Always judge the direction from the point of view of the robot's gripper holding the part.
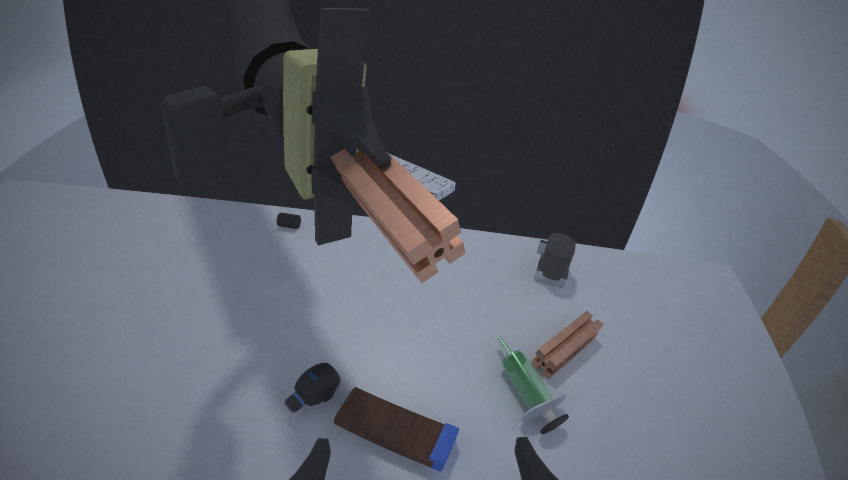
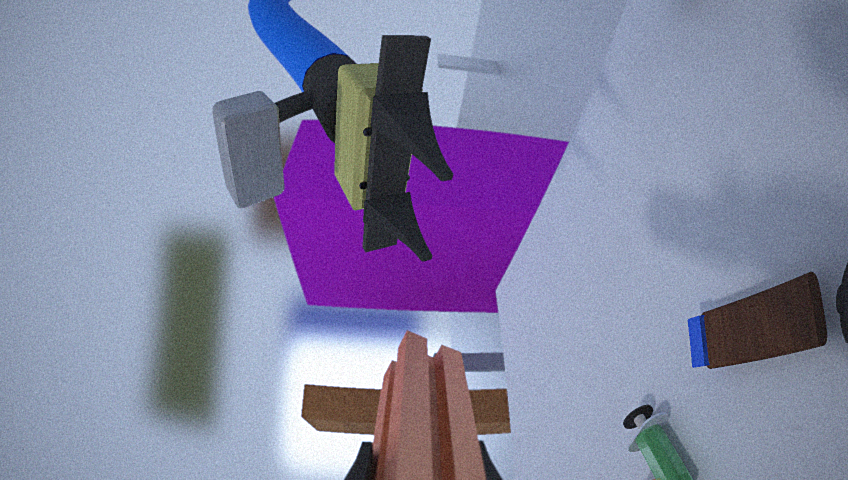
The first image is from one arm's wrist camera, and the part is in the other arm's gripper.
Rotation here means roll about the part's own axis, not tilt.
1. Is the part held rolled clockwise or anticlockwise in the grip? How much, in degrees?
26 degrees clockwise
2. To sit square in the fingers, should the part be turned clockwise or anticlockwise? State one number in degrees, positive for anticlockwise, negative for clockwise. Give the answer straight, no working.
26
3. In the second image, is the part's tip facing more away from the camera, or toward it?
away
